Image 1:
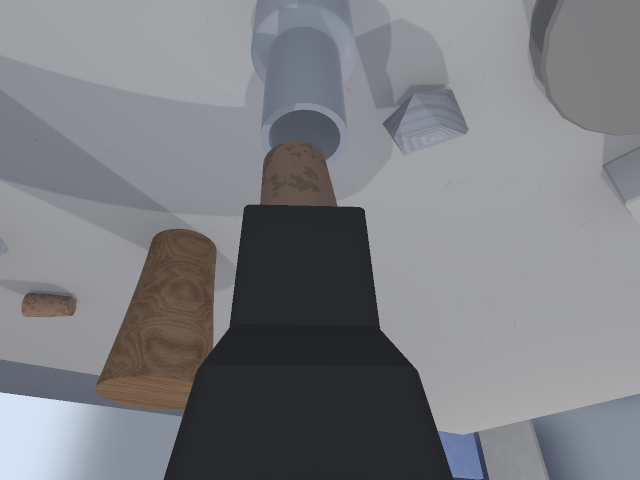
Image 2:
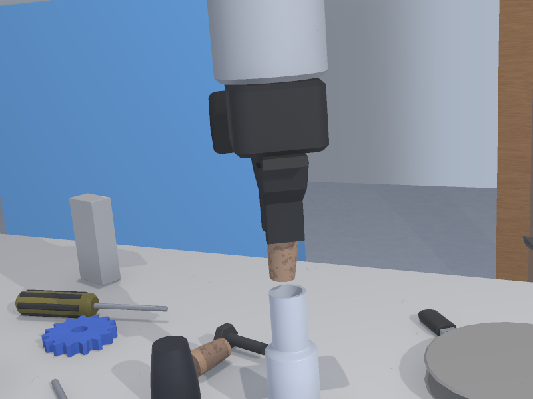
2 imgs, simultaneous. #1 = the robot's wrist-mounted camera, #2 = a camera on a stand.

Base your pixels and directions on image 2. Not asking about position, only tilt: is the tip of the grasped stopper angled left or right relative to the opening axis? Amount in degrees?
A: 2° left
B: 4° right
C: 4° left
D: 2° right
C

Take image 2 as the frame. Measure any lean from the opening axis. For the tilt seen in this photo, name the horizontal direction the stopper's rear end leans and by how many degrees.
Right, 4°

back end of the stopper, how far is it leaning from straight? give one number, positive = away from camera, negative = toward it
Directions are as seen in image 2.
-2°

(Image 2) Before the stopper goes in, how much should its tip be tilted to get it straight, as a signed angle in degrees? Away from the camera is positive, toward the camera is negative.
-2°

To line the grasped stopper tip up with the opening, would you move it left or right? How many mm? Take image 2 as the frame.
right, 2.5 mm

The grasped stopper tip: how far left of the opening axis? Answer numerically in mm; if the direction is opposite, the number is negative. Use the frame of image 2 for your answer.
2.5
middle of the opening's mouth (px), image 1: (304, 139)
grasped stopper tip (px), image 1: (294, 164)
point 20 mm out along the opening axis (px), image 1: (304, 197)
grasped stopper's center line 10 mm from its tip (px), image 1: (297, 195)
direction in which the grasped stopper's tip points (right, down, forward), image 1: [-0.08, -0.83, 0.55]
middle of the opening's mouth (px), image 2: (287, 291)
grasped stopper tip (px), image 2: (282, 277)
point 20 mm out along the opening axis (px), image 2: (285, 259)
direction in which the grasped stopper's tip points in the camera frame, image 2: [-0.01, 0.96, 0.27]
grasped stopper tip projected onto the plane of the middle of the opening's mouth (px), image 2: (283, 291)
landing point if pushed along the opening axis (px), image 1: (294, 139)

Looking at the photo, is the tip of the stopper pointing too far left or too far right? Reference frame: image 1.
It's pointing too far left.

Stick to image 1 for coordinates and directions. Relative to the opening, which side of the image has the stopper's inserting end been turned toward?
Left
